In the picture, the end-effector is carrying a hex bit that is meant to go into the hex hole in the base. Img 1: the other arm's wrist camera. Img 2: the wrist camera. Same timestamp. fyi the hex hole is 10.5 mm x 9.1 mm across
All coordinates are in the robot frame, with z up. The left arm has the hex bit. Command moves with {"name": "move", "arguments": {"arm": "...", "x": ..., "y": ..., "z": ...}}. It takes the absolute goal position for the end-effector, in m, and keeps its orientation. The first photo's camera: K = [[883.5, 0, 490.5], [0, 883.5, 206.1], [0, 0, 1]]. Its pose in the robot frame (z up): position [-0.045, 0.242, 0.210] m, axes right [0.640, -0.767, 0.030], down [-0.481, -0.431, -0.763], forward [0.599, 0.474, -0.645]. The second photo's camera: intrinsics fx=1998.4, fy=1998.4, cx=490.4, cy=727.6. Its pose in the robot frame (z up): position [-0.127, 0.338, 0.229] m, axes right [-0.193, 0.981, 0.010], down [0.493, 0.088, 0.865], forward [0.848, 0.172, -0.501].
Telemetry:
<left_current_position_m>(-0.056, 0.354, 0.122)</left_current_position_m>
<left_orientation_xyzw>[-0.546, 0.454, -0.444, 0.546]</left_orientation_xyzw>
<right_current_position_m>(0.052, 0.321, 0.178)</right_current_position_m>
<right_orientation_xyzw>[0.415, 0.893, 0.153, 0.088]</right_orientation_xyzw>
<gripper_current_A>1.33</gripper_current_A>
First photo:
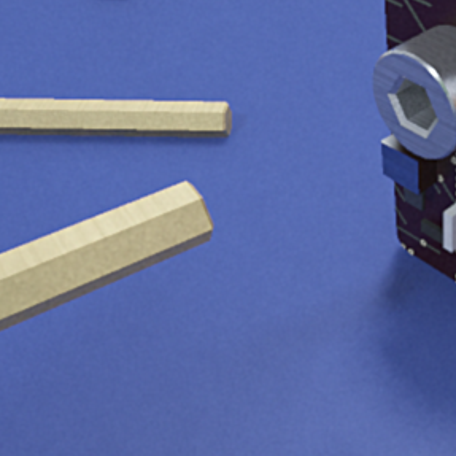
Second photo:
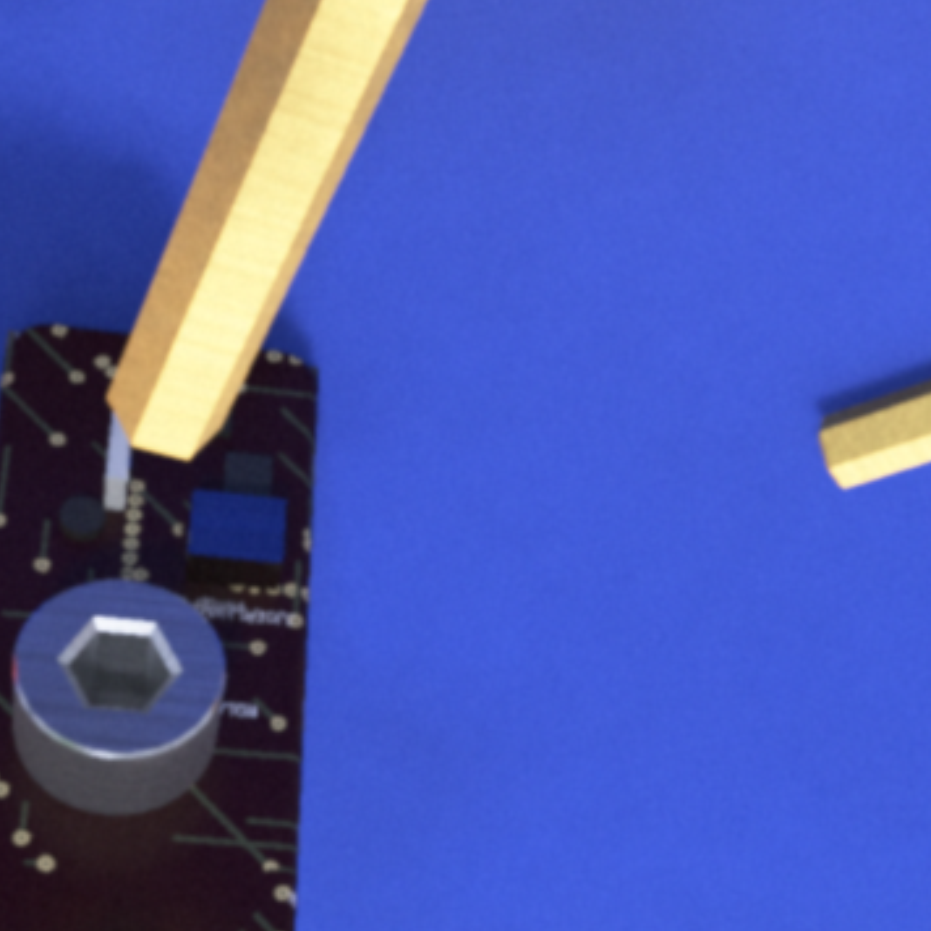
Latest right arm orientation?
[0.415, 0.893, 0.153, 0.088]
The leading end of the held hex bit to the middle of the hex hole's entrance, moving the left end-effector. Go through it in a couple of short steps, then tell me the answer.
Now at (-0.056, 0.354, 0.122)
Move by (0.044, -0.002, -0.002)
x: -0.056 + 0.044 = -0.012
y: 0.354 - 0.002 = 0.352
z: 0.122 - 0.002 = 0.120
Final answer: {"name": "move", "arguments": {"arm": "left", "x": -0.012, "y": 0.352, "z": 0.120}}
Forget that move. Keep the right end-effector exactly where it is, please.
{"name": "move", "arguments": {"arm": "right", "x": 0.052, "y": 0.321, "z": 0.178}}
